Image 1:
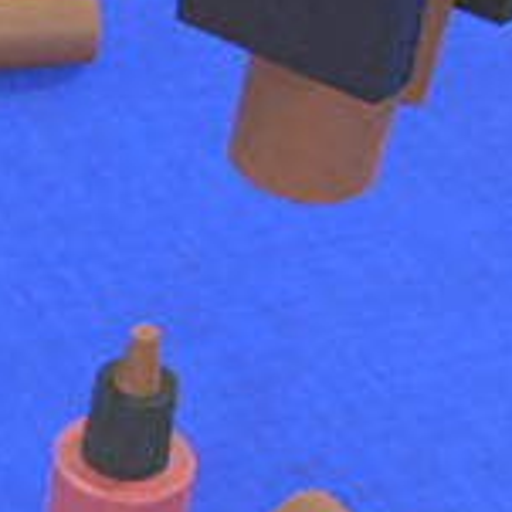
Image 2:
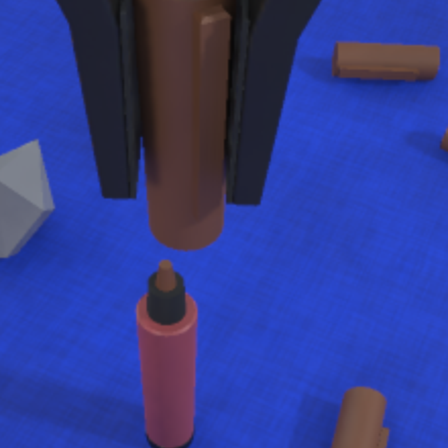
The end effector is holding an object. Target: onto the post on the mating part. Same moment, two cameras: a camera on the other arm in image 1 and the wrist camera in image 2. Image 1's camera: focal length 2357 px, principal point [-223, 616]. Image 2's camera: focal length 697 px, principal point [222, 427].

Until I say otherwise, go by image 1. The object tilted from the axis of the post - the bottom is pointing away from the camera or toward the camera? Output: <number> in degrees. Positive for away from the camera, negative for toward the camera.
2

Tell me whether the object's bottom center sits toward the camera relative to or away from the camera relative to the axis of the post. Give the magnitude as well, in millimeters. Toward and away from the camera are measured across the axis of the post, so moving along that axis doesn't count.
1.3 mm toward

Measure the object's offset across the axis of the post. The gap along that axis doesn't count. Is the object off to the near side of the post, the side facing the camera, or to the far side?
near
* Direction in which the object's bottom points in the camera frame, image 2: [-0.04, 0.45, 0.89]
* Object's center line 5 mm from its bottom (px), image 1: [311, 116]
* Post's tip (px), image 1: [145, 332]
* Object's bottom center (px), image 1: [300, 162]
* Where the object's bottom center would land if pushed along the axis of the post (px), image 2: [185, 302]
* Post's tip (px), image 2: [165, 264]
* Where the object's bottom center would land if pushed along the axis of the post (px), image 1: [257, 359]
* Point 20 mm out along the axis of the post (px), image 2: [163, 194]
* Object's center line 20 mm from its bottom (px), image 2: [185, 134]
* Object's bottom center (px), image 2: [186, 223]
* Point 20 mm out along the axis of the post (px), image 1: [174, 163]
